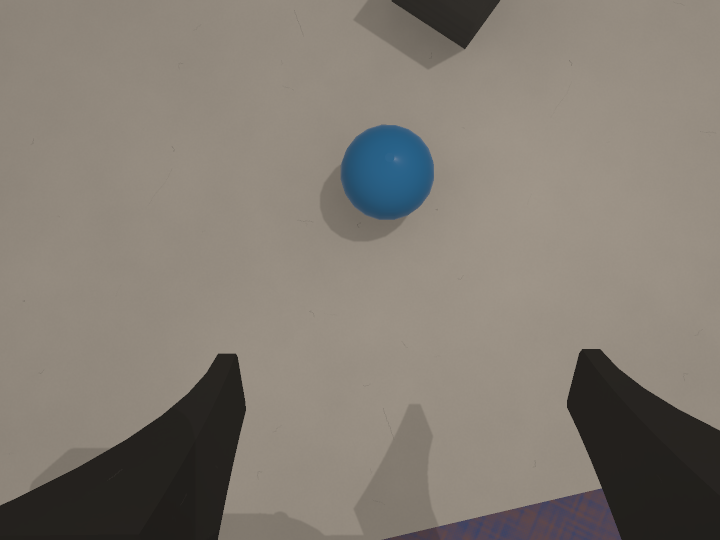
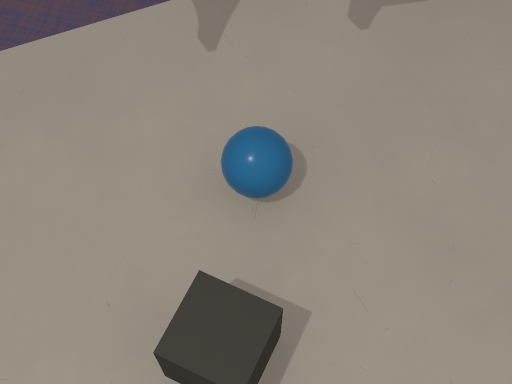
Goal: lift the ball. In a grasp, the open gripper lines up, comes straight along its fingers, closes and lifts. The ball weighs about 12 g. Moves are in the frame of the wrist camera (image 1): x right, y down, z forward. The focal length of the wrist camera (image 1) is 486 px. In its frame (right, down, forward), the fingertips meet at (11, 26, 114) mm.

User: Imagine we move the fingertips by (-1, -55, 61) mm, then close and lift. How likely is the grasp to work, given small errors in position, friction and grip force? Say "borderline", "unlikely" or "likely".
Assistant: likely
